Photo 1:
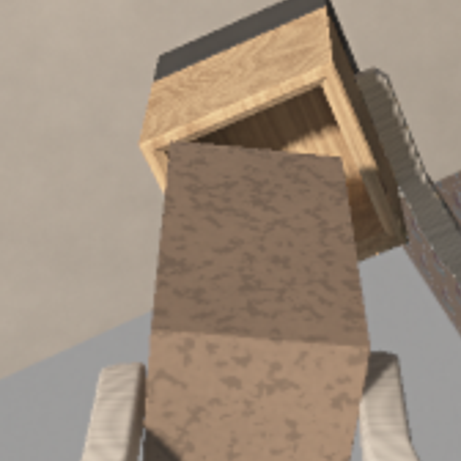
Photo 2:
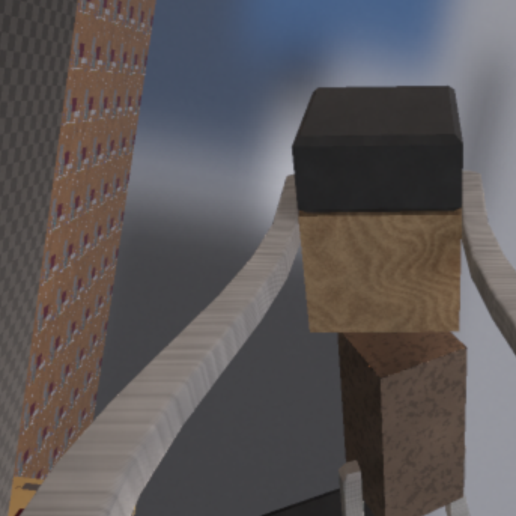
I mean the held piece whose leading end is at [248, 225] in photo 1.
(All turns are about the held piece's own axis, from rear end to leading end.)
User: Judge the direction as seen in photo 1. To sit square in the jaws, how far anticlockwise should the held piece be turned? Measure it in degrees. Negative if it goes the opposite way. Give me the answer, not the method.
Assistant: +10
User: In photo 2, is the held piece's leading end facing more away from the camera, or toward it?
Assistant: Toward
